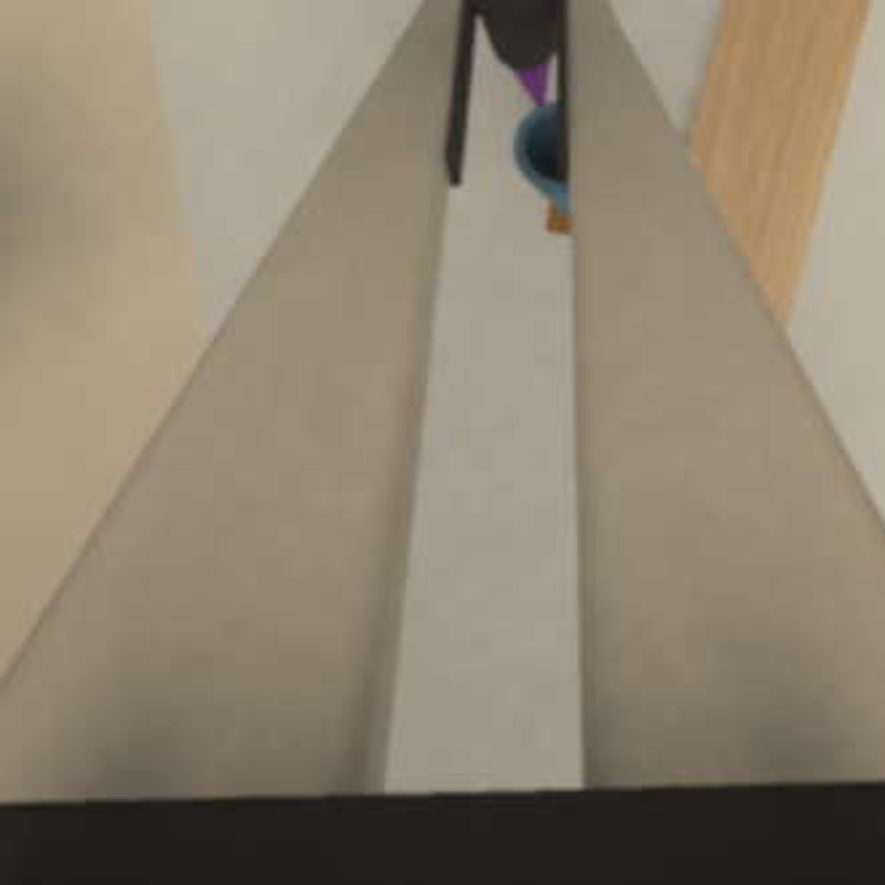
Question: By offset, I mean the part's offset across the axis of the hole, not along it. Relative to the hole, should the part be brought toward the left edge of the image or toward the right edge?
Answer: It should be brought toward the right edge.
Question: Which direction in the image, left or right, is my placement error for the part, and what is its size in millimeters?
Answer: Left, 1 mm
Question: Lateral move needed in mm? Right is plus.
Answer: 1 mm
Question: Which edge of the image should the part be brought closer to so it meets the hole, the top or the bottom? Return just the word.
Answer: bottom
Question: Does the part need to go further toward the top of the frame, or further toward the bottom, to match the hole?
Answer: Further toward the bottom
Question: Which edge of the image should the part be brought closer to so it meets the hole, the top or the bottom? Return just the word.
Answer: bottom
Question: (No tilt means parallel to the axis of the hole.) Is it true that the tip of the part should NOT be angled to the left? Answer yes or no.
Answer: yes
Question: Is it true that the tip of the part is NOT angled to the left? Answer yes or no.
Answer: no
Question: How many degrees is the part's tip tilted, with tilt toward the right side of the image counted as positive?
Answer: -5°
